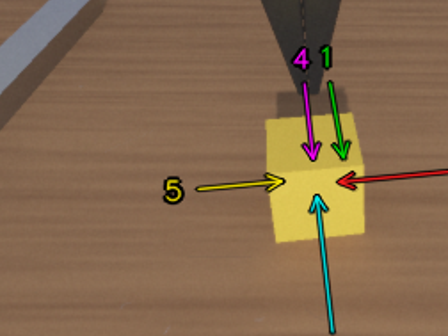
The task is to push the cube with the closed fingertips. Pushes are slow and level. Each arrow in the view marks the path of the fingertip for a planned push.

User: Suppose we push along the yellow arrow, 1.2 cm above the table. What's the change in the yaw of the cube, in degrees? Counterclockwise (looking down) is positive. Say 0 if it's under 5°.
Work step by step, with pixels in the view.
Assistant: The push goes from [197, 189] to [281, 181].
In the view, it goes mostly right.
The center of mass is at [315, 176].
The push's line passes through the center of mass.
Pushing right, through the center of mass, slides it with almost no turn.
Answer: 0
